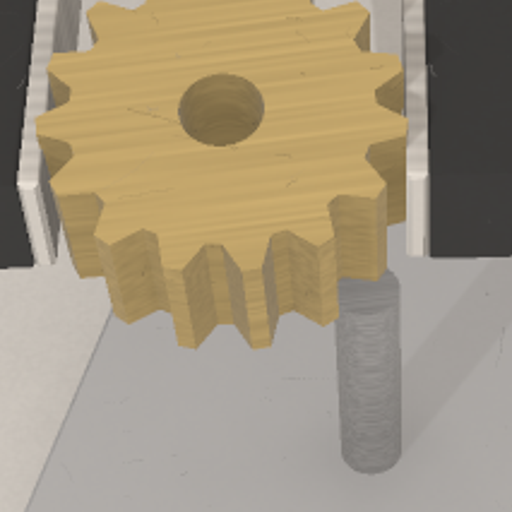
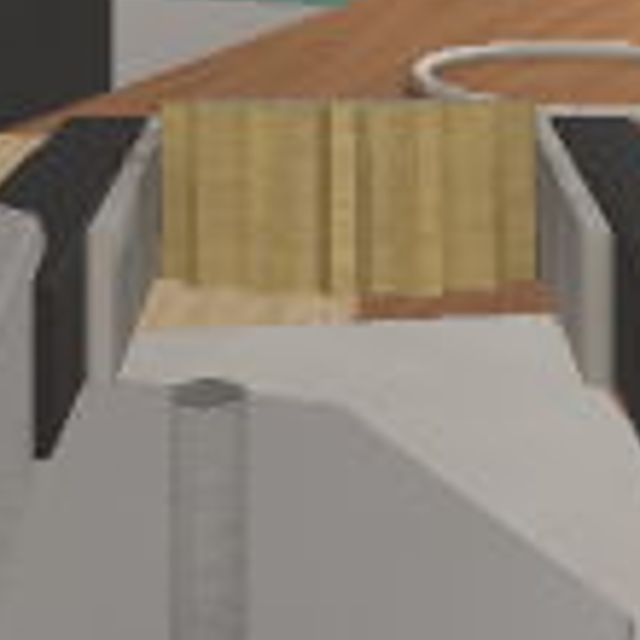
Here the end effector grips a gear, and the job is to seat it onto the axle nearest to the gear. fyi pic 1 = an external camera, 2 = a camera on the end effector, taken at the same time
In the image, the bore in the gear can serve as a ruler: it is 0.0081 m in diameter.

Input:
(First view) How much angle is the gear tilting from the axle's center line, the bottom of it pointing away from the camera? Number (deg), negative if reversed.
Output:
11
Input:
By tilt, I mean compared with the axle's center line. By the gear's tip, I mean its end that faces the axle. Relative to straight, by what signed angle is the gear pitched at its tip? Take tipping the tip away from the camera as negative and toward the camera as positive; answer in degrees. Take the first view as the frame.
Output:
-11°
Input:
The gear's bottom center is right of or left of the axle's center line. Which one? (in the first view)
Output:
left
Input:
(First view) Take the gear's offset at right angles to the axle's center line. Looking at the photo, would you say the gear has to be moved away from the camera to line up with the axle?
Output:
No
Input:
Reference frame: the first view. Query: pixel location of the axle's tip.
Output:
[366, 288]
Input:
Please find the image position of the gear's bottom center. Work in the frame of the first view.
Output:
[233, 196]
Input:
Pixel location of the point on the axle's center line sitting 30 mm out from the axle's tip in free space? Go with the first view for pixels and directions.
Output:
[359, 74]
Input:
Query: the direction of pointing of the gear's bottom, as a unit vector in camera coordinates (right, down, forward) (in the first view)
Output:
[0.05, 0.37, 0.93]
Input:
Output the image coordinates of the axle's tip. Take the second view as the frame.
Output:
[208, 393]
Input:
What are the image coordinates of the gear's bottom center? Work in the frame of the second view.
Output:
[349, 270]
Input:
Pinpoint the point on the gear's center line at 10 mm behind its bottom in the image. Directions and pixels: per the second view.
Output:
[349, 156]
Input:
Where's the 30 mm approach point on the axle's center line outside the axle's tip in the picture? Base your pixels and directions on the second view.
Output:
[208, 67]
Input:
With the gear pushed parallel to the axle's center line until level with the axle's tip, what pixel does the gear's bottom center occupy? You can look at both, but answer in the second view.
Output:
[349, 402]
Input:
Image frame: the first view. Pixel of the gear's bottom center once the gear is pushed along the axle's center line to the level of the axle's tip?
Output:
[241, 276]
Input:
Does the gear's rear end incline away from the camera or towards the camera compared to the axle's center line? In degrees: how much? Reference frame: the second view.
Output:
11° away
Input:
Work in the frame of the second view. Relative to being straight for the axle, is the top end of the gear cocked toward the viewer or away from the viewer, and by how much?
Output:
Away from the viewer, 11°
